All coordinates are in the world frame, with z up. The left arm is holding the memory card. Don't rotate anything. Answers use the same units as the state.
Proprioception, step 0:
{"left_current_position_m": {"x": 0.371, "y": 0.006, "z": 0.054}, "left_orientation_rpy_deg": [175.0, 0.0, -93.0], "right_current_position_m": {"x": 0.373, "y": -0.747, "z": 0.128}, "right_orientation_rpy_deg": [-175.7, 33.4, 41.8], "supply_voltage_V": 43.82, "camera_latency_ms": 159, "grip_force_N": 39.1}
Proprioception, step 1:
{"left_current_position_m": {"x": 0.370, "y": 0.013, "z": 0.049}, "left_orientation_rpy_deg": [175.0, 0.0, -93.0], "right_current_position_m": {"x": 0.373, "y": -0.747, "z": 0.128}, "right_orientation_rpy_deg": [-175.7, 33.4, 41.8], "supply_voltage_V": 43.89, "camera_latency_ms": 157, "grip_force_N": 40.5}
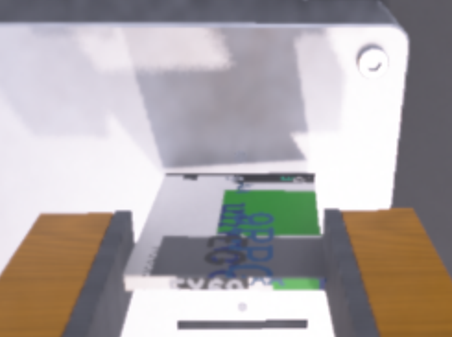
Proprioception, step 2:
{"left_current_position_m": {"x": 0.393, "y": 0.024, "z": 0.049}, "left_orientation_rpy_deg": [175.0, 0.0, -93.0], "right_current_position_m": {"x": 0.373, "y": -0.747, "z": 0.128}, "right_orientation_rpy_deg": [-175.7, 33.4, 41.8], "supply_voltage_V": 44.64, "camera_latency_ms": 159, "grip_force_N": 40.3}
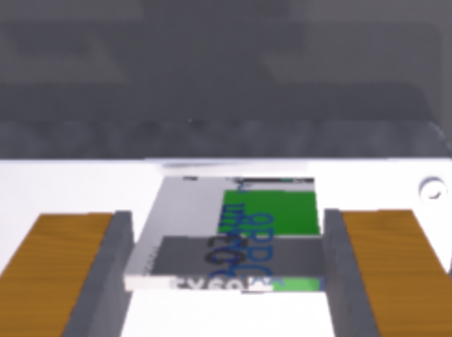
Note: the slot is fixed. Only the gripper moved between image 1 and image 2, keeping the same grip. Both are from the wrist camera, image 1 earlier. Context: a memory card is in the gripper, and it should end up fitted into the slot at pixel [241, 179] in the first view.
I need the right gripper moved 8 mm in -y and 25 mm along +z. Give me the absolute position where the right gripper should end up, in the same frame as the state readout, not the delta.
{"x": 0.373, "y": -0.755, "z": 0.153}
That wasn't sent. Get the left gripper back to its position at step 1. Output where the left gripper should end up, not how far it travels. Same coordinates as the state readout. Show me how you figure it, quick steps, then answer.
Now at {"x": 0.393, "y": 0.024, "z": 0.049}
Move by {"x": -0.023, "y": -0.011, "z": 0.000}
x: 0.393 - 0.023 = 0.370
y: 0.024 - 0.011 = 0.013
z: 0.049 + 0.000 = 0.049
Answer: {"x": 0.370, "y": 0.013, "z": 0.049}
